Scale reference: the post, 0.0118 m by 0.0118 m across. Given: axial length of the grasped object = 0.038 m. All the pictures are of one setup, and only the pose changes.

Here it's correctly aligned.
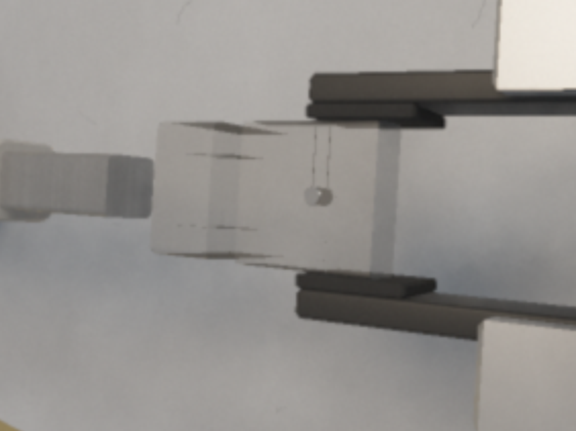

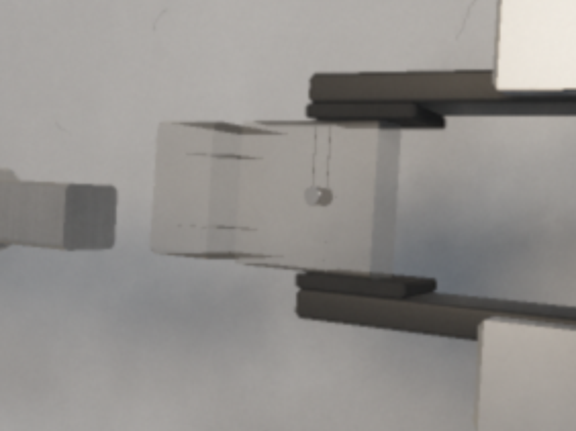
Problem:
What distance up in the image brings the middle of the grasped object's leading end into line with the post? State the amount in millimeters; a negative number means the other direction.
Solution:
-6.0

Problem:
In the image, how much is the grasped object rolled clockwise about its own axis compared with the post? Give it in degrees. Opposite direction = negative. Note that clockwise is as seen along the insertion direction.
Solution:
1

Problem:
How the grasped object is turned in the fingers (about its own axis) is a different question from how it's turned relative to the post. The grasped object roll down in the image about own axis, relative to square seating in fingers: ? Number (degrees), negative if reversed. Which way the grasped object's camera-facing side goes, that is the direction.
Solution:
0

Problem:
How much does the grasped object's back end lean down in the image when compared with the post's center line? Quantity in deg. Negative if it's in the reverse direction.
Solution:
0

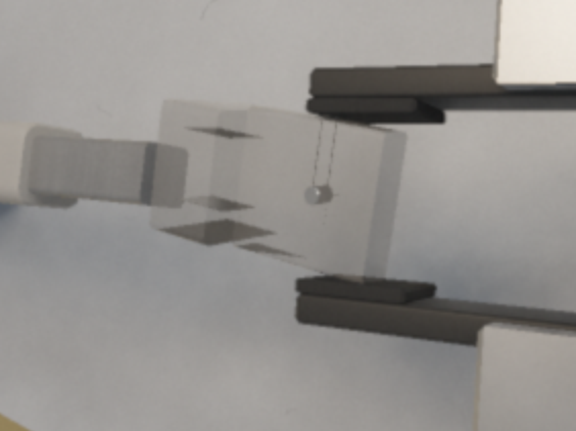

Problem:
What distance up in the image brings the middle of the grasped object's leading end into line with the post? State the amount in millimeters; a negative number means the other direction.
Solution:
-2.9

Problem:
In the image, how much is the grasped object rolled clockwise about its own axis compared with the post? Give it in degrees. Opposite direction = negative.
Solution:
-9

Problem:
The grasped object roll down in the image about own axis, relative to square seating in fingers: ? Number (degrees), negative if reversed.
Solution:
7

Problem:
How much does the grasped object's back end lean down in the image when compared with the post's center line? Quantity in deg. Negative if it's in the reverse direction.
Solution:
8

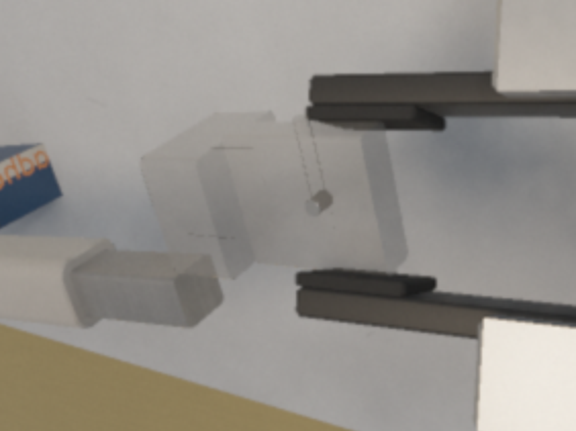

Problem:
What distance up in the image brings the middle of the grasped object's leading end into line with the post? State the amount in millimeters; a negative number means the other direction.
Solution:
-19.0

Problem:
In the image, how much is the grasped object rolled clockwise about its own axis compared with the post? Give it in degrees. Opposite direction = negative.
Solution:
-2

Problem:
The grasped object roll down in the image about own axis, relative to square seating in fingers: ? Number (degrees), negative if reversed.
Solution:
29

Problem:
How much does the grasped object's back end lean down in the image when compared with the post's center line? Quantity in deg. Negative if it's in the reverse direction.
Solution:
3

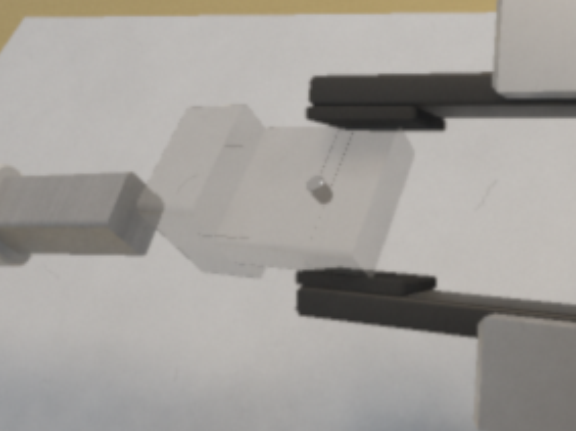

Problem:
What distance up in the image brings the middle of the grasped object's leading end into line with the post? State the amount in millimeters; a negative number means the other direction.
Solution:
-4.0

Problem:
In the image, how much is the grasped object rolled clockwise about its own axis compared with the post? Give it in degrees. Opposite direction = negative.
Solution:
2

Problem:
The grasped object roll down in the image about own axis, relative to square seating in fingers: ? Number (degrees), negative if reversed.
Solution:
-32

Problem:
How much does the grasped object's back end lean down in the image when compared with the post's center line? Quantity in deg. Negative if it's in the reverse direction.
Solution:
3

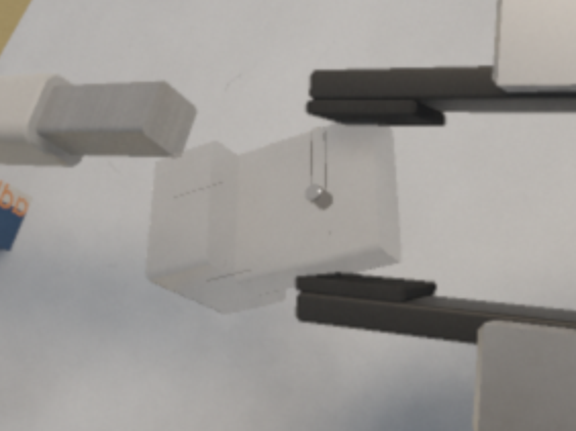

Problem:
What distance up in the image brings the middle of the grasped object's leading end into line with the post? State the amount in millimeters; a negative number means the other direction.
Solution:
21.9

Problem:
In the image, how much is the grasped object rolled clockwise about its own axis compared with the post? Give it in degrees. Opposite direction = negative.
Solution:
-2

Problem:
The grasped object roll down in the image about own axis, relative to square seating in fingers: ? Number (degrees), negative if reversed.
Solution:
-21

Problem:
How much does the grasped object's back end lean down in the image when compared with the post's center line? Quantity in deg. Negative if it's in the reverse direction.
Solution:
-17

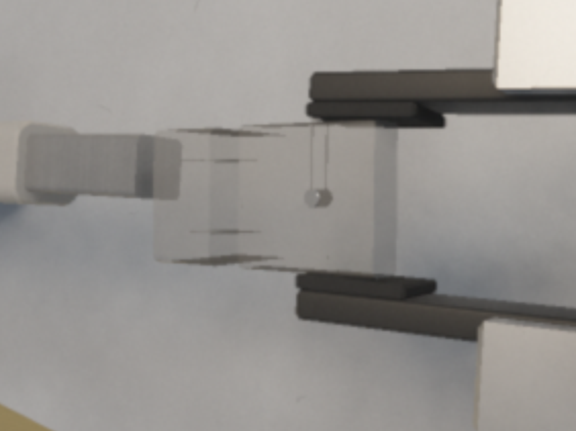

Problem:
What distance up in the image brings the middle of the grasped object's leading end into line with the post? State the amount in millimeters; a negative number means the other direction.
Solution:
4.7

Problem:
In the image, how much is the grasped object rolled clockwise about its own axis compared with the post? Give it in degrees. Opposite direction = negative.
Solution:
-3

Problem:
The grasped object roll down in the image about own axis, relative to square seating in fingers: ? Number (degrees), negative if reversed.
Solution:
3

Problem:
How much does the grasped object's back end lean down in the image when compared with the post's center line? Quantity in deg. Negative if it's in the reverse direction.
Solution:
-2
